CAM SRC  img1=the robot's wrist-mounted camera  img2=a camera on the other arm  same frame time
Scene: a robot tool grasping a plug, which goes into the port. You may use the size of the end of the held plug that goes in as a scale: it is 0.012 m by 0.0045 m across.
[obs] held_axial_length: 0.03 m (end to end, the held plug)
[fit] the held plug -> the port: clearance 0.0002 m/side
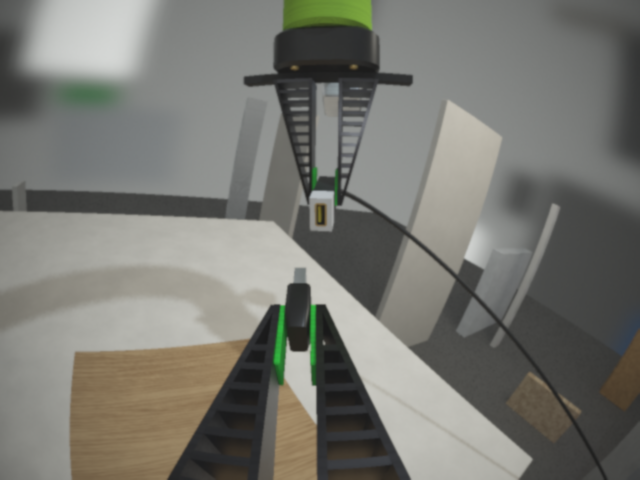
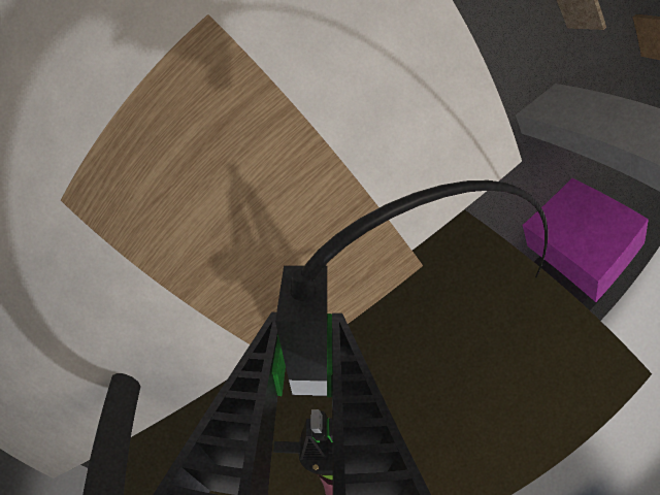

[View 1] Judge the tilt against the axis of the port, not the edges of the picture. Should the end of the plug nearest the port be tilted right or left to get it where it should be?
right
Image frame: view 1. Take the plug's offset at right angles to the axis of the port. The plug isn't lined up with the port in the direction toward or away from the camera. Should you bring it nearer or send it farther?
Nearer
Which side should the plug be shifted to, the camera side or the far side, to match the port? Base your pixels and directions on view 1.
The camera side, 0.7 mm.
